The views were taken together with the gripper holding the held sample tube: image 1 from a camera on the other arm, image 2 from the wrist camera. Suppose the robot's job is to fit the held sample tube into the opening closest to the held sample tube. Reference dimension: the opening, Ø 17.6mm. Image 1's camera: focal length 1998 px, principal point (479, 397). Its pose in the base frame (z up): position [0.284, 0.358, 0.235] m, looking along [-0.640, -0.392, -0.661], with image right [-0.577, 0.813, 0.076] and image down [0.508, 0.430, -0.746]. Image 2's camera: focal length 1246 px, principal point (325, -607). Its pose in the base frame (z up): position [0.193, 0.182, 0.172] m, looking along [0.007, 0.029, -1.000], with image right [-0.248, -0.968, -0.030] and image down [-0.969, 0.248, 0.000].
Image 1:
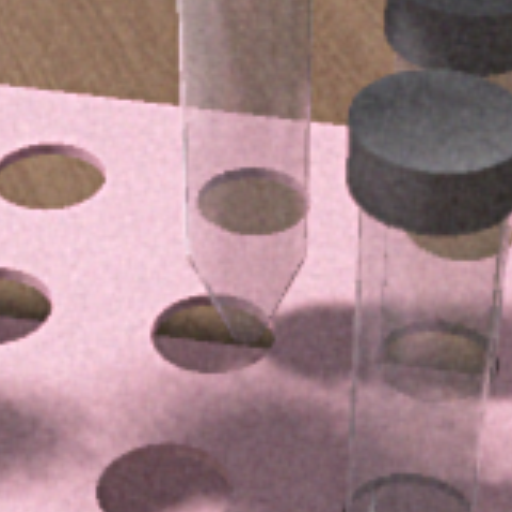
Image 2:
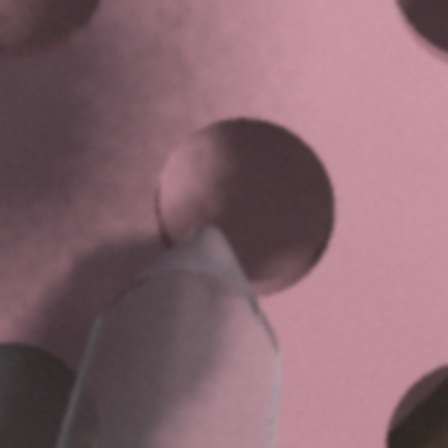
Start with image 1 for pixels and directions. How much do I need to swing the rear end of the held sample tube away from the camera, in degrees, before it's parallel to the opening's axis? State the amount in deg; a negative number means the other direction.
0
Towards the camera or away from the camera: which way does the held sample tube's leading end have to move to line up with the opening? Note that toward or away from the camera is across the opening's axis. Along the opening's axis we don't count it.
away
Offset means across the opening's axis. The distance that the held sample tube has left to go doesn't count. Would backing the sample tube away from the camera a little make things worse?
No
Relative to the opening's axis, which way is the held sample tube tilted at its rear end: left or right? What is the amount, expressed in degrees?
0 degrees
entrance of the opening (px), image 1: (213, 332)
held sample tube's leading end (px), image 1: (246, 332)
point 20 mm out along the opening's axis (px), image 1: (211, 218)
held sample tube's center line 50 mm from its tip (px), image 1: (246, 24)
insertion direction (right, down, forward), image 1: [-0.08, 0.75, 0.66]
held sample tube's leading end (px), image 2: (206, 247)
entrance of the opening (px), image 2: (245, 208)
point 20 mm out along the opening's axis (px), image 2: (222, 369)
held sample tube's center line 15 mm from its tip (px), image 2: (183, 368)
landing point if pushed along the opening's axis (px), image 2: (207, 240)
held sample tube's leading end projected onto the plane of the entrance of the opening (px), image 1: (246, 338)
